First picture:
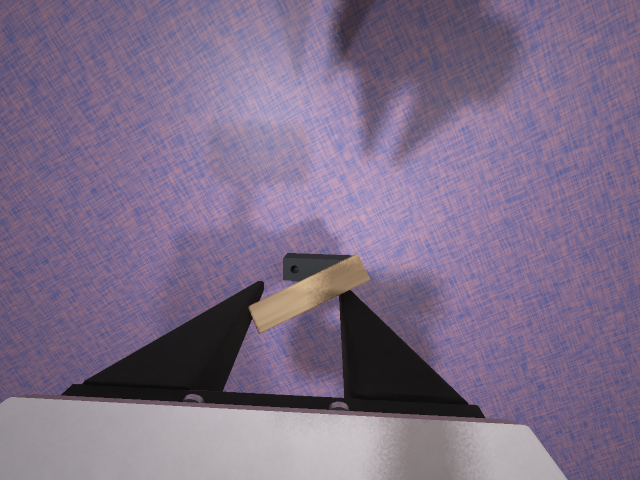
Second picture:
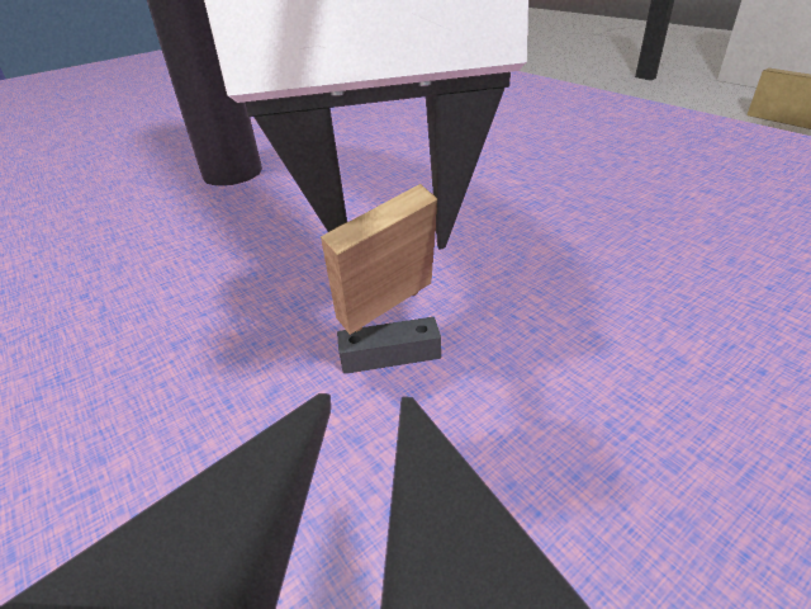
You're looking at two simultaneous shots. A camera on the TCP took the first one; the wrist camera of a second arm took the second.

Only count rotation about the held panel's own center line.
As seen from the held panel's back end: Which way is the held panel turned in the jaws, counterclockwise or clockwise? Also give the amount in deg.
counterclockwise, 28°

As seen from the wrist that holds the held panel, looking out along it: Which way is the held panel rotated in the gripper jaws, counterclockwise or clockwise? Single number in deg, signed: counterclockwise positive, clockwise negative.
28

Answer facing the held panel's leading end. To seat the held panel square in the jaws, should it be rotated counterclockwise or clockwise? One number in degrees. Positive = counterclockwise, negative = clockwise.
28

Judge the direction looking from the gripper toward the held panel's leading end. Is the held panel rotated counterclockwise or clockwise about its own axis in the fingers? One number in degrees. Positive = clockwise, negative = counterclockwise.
-28
